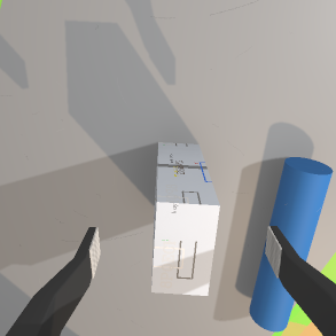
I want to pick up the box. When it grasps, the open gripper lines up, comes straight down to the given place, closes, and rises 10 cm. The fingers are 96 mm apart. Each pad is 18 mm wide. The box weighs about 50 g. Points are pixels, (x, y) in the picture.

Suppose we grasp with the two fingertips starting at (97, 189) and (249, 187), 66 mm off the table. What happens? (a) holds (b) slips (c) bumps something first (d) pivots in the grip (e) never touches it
a
